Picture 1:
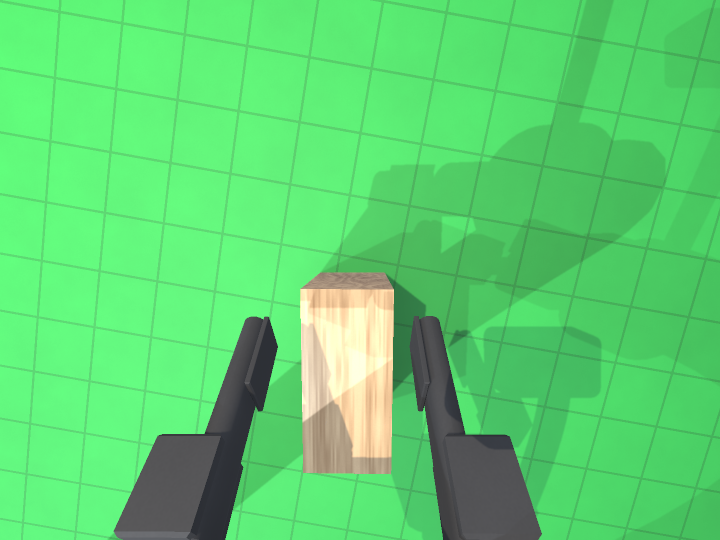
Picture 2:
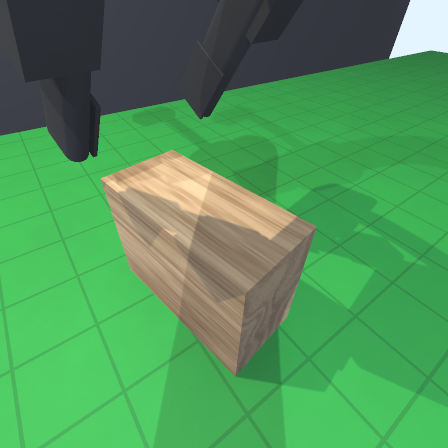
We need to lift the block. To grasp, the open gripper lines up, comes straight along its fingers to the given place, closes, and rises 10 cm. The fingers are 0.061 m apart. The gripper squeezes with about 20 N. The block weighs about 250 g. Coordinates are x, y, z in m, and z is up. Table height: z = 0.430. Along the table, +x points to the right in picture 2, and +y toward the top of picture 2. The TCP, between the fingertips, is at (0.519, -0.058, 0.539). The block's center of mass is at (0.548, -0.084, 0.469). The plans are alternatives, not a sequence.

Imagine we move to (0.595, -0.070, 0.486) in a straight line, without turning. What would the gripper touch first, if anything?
The block

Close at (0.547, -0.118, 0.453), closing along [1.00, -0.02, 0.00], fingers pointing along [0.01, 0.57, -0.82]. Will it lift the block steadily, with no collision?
No

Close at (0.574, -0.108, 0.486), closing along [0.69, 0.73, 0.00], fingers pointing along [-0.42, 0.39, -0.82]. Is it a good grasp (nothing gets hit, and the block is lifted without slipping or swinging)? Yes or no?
Yes

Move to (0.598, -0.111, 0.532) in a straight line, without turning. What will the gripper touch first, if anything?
Nothing

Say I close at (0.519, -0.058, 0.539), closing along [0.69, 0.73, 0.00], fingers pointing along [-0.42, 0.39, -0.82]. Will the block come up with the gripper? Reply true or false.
false

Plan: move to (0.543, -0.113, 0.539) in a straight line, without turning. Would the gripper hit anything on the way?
No.
